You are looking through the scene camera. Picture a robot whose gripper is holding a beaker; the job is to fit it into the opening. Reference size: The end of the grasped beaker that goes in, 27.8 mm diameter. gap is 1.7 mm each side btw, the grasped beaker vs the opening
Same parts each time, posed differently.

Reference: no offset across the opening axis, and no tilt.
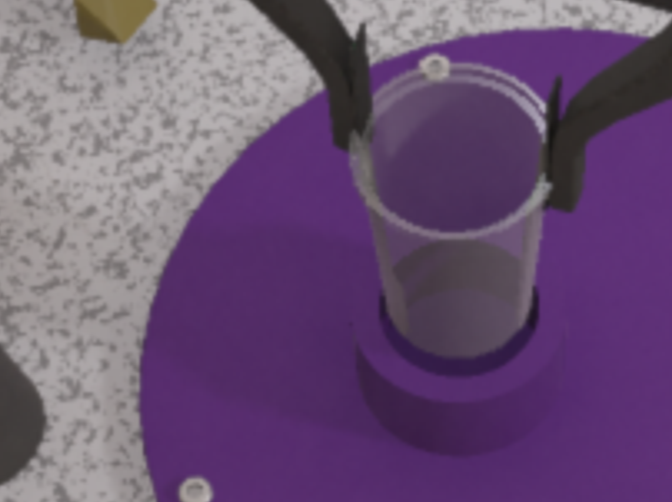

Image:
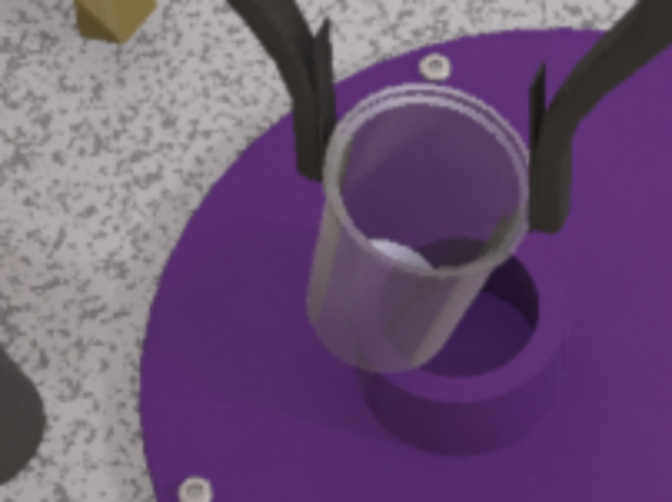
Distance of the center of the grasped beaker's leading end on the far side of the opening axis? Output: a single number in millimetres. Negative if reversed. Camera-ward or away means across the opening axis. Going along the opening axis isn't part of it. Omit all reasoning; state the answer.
-6.6
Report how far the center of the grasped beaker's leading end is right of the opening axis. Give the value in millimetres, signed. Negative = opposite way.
-14.8
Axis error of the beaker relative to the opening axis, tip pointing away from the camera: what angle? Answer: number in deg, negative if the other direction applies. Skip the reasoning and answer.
+5
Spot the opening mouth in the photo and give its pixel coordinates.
[459, 306]

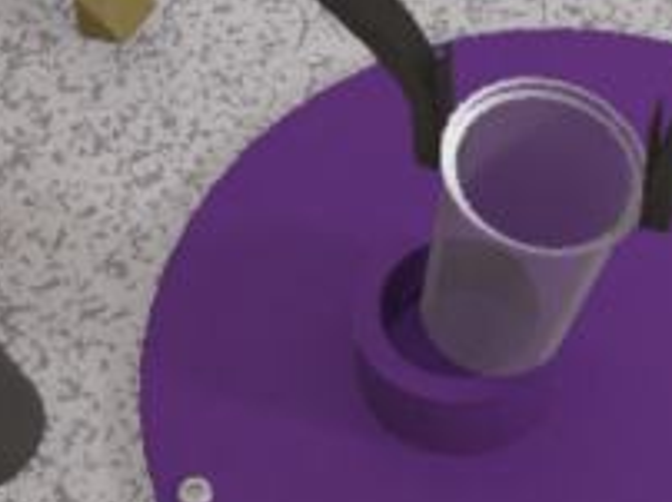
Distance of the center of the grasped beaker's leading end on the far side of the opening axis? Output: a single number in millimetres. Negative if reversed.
-5.0
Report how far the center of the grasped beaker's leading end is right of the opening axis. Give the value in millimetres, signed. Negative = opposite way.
+6.5
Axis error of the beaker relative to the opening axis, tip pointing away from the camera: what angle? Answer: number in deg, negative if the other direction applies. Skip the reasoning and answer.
-1
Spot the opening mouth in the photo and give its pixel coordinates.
[459, 306]

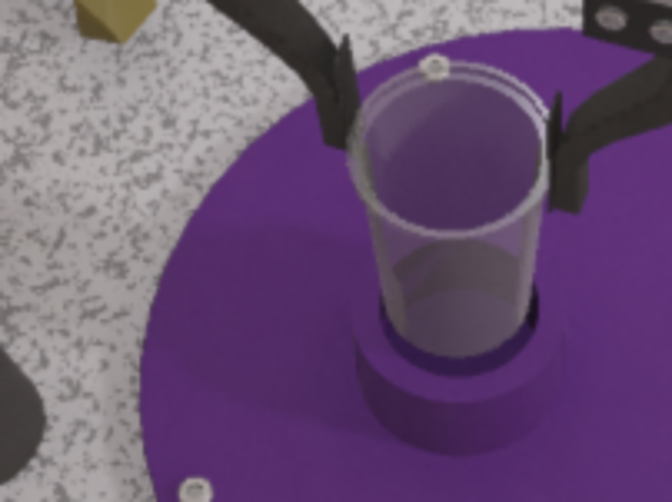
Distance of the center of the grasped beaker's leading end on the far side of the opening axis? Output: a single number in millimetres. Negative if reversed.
0.0
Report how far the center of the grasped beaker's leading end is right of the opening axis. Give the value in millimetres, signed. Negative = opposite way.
-0.3
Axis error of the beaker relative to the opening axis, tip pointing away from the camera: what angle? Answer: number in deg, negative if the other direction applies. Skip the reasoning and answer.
0
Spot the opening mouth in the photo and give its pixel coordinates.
[459, 306]
